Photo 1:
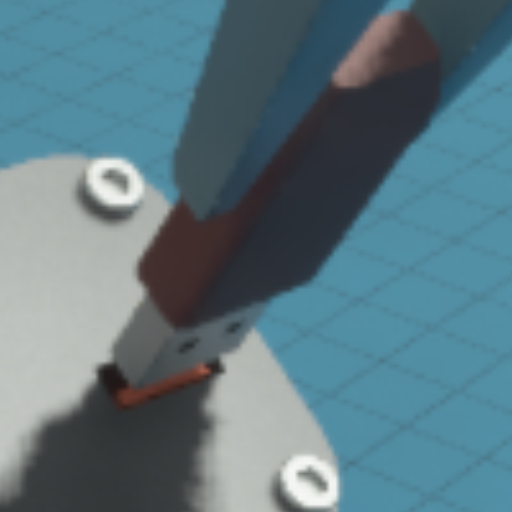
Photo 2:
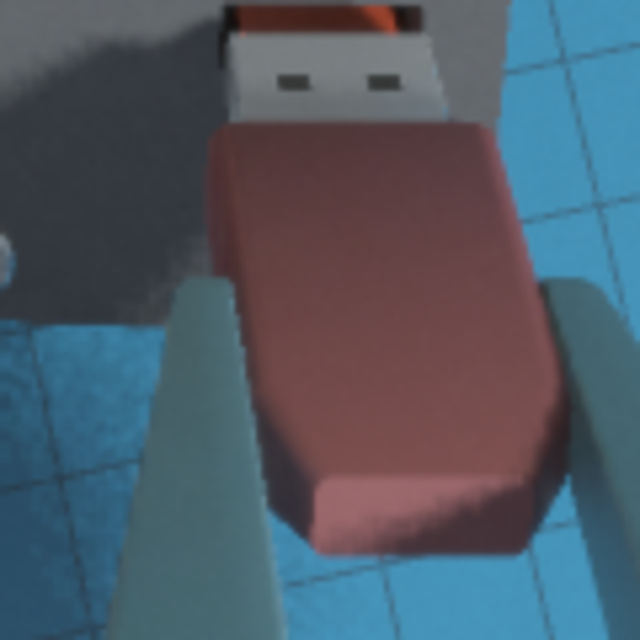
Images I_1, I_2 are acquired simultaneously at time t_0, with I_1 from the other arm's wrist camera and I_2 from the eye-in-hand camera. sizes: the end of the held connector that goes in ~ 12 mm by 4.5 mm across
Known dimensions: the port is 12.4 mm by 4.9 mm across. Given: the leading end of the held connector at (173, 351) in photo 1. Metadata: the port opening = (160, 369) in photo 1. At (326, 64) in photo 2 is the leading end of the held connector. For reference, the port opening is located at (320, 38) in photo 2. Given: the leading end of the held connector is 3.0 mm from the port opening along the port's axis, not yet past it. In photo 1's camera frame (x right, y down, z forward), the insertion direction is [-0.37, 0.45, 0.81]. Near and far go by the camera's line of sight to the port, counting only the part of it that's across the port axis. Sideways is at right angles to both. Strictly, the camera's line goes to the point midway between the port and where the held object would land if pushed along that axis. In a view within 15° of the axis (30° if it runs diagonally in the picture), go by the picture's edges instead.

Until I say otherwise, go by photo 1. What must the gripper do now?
It's lined up and straight, so push it straight in.
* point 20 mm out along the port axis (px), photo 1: (246, 241)
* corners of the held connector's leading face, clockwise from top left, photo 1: (106, 351), (210, 311), (238, 351), (134, 393)
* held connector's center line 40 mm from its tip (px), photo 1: (360, 71)
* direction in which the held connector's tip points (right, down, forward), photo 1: [-0.37, 0.45, 0.81]
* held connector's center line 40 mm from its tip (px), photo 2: (415, 480)
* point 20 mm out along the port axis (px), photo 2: (360, 222)
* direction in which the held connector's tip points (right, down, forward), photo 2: [0.00, -0.37, 0.93]
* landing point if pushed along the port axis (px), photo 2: (320, 38)
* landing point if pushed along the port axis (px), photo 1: (160, 369)
